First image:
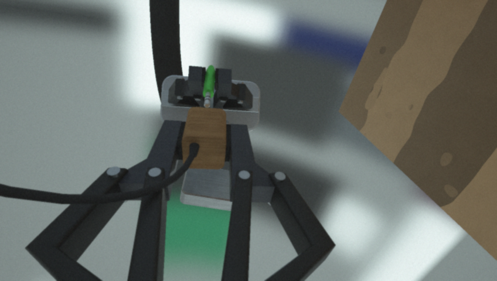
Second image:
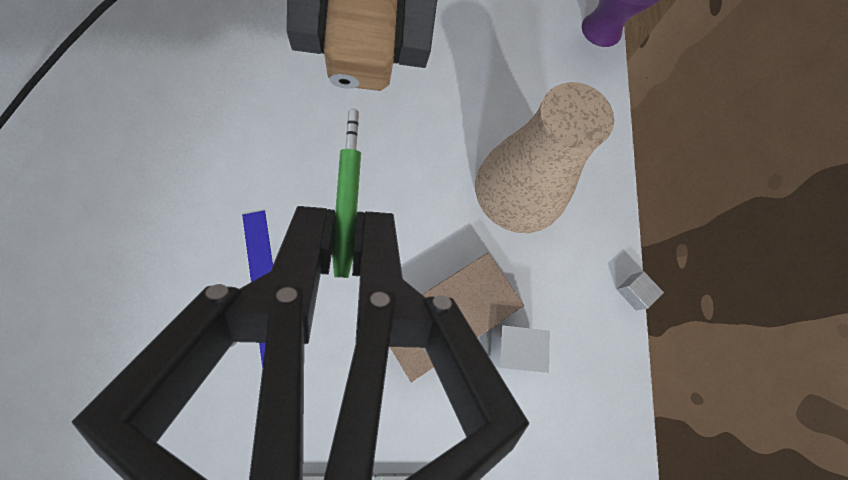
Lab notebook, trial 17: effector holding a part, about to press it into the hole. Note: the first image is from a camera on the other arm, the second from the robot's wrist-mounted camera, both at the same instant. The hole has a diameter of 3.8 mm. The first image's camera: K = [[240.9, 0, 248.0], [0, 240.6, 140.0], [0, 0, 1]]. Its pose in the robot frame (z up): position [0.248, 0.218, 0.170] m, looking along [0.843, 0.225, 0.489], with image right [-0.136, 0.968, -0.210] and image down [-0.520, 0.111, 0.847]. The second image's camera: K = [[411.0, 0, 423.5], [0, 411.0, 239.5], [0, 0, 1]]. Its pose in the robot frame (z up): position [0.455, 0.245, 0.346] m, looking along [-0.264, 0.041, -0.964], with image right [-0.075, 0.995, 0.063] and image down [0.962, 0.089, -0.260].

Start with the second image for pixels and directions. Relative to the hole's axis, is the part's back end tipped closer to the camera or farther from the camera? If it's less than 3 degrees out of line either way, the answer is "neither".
neither
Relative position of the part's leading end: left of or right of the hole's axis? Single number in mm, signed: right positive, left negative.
3.6
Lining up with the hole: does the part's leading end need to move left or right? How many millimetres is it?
left, 3.6 mm
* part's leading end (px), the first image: [206, 105]
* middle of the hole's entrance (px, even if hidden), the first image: [199, 114]
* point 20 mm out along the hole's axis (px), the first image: [202, 96]
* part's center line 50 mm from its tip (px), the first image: [210, 69]
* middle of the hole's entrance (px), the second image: [344, 81]
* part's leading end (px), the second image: [353, 110]
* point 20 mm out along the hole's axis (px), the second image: [339, 141]
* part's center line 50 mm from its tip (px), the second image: [342, 264]
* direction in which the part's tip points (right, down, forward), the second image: [0.05, -0.99, 0.11]
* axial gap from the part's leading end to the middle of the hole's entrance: 9.2 mm
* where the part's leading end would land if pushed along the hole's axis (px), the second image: [355, 83]
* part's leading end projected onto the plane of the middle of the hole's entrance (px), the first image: [206, 114]
